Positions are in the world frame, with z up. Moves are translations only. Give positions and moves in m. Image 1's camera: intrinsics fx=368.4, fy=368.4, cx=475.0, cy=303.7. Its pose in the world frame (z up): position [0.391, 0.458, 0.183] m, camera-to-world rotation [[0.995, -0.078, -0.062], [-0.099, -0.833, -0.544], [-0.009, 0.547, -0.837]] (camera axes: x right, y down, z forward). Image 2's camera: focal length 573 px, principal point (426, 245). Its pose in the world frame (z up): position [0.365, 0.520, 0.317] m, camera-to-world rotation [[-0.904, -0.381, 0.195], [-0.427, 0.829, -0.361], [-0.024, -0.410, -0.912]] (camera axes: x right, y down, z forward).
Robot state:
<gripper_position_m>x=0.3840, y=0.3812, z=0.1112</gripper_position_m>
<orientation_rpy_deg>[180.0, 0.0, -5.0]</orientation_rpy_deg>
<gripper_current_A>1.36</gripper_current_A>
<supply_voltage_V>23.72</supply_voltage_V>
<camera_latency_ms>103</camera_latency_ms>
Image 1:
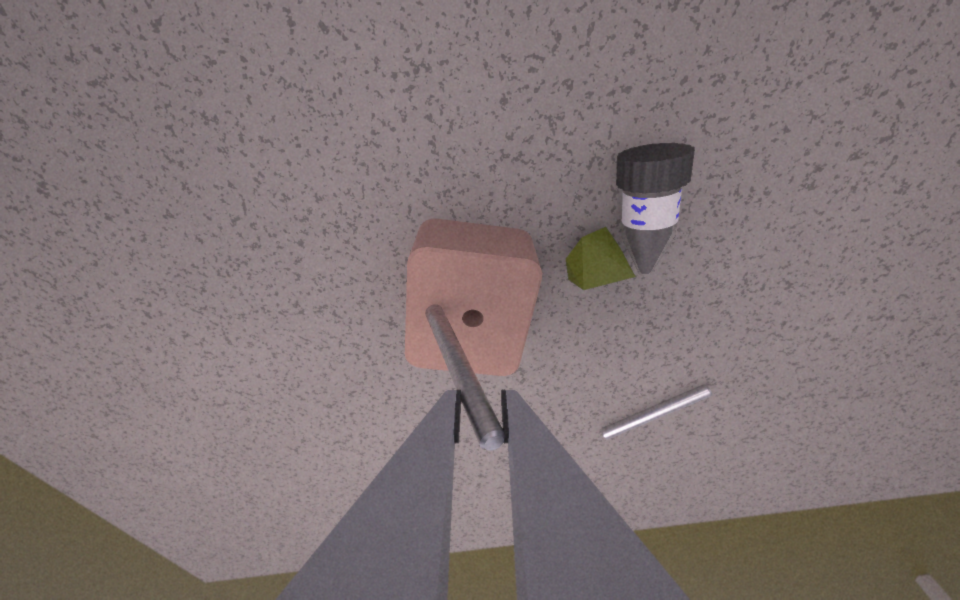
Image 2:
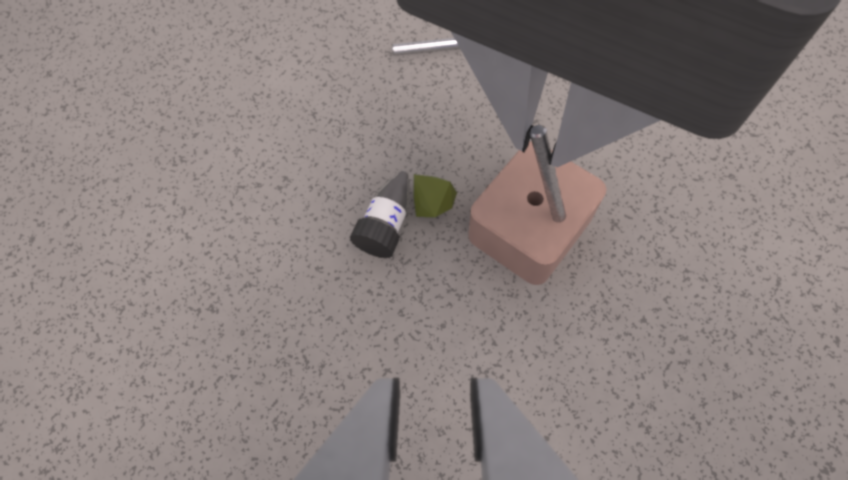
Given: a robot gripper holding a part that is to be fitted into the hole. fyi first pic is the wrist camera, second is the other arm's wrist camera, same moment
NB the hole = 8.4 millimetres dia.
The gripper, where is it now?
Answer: x=0.3840, y=0.3812, z=0.1112

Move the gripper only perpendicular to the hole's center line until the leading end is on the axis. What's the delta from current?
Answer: x=0.0145, y=-0.0056, z=0.0000
